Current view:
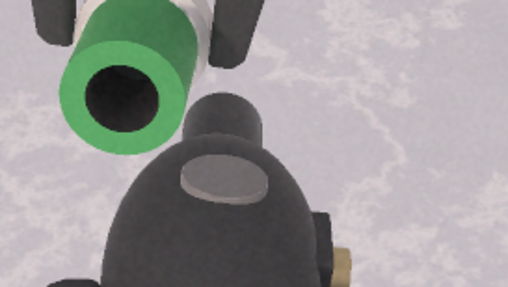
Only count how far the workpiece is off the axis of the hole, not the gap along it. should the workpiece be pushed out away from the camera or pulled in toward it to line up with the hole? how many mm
pushed out away from the camera, 4.6 mm
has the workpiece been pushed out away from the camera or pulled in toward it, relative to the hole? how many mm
pulled in toward the camera, 4.6 mm
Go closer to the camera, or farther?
Farther.
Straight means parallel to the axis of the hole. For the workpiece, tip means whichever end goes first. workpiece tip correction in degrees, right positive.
2
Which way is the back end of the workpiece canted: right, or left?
It's canted right.
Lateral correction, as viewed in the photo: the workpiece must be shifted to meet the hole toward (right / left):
Left
